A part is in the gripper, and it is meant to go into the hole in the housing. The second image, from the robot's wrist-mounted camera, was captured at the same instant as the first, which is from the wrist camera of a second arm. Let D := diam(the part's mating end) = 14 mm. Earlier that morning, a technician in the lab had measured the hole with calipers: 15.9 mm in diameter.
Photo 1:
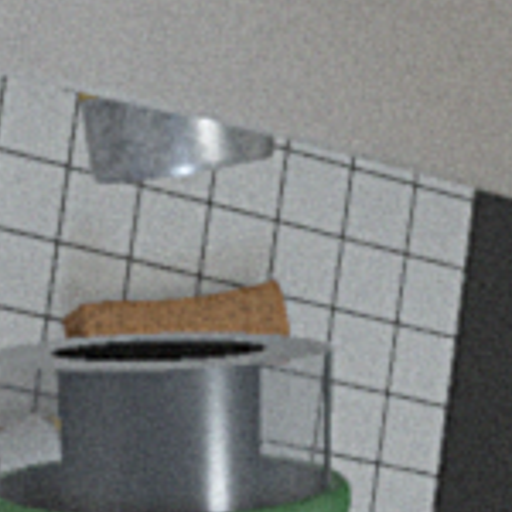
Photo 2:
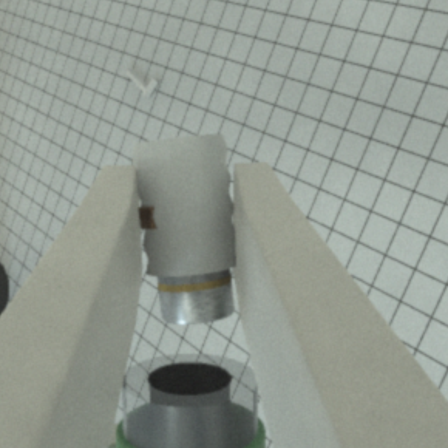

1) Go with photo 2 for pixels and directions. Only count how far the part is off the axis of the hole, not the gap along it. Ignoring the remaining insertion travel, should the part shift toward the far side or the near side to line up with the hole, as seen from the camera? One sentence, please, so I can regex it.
It should shift toward the far side.
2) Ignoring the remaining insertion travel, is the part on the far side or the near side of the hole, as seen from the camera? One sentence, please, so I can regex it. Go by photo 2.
It is on the near side.
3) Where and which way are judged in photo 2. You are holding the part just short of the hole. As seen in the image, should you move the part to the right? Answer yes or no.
No
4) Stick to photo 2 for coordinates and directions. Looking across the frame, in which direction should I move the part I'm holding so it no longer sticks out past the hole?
To the left.
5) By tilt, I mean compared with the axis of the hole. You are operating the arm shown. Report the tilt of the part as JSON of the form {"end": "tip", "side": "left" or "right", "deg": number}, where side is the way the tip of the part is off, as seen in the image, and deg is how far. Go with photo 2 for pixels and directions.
{"end": "tip", "side": "right", "deg": 6}
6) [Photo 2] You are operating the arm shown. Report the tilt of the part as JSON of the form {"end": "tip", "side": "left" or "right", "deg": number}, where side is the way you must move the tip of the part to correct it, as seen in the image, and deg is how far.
{"end": "tip", "side": "left", "deg": 6}
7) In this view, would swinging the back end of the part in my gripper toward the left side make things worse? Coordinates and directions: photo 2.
Yes
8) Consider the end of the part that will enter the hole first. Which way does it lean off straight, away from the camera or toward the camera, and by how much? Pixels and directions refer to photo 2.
Toward the camera, 5°
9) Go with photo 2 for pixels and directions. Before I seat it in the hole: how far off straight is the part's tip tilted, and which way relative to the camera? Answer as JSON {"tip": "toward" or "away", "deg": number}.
{"tip": "toward", "deg": 5}
